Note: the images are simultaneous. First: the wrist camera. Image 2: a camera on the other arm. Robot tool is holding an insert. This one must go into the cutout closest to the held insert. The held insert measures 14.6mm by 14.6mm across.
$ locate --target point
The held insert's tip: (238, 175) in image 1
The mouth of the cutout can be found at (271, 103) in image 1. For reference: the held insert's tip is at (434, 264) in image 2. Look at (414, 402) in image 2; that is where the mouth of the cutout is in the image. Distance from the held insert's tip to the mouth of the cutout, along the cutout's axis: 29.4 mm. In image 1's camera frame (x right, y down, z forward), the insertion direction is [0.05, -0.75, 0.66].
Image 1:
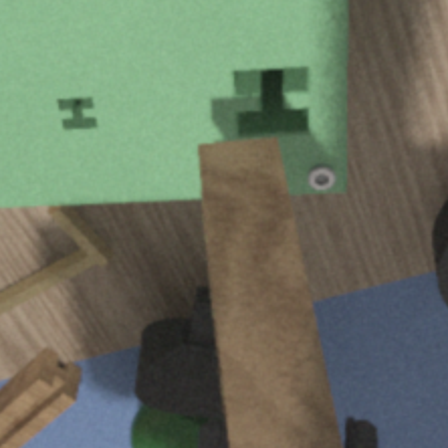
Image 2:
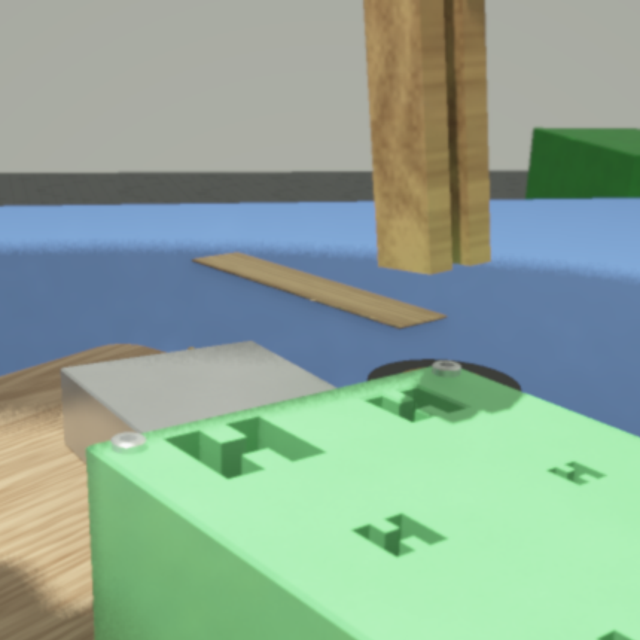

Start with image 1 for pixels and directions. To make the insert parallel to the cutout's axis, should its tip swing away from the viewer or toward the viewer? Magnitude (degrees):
toward, 3 deg
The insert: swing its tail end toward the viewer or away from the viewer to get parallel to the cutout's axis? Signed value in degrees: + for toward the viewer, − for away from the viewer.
-3
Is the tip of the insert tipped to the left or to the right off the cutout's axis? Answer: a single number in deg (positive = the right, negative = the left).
-6
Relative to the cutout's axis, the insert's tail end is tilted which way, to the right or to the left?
right
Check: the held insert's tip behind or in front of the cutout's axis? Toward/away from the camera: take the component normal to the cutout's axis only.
in front
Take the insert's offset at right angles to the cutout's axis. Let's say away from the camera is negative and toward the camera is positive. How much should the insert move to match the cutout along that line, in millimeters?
-2.9 mm
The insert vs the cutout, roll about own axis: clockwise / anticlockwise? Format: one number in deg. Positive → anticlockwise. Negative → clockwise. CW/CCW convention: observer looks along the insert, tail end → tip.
-2
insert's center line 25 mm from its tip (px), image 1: (251, 255)
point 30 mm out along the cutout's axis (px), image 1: (270, 190)
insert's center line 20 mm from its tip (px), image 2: (429, 151)
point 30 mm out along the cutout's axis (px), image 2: (426, 252)
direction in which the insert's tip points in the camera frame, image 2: [0.07, 0.94, 0.33]
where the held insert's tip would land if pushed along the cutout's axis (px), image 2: (422, 414)
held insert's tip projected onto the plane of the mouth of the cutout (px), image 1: (243, 90)
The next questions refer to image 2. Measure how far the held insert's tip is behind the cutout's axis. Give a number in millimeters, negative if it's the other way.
-6.5
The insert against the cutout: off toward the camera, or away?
toward the camera
